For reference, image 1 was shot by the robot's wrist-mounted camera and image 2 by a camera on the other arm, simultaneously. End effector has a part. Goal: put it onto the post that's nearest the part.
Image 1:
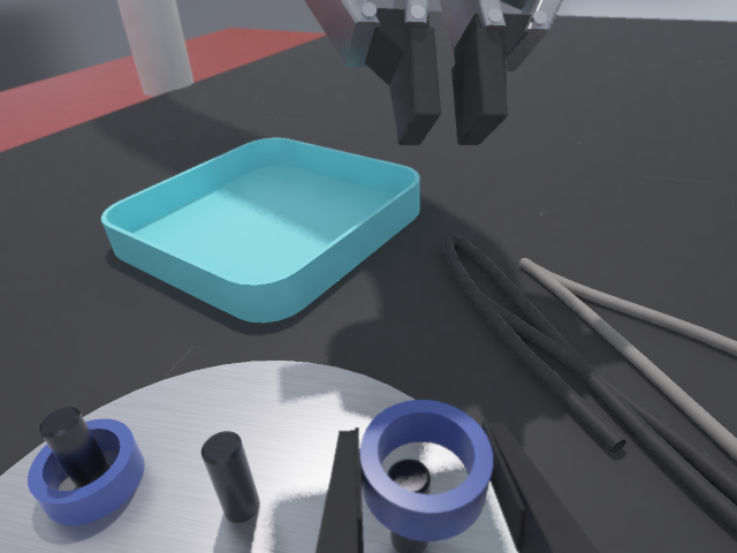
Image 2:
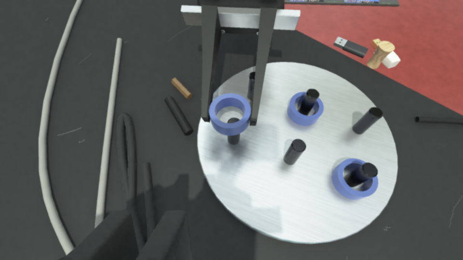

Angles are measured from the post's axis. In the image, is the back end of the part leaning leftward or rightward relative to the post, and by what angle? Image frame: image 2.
Leftward, 2°

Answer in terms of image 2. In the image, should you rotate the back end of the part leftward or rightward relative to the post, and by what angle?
Rightward, 2°

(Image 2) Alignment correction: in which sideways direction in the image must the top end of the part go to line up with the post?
Right

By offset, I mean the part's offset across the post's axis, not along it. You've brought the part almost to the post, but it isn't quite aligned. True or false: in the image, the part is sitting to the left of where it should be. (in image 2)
True

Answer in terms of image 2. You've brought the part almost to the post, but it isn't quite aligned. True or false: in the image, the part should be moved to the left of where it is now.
False

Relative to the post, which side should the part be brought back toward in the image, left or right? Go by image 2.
Right

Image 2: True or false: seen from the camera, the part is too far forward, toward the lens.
False

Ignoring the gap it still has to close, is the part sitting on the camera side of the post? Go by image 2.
No

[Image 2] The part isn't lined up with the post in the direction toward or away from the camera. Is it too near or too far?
Too far
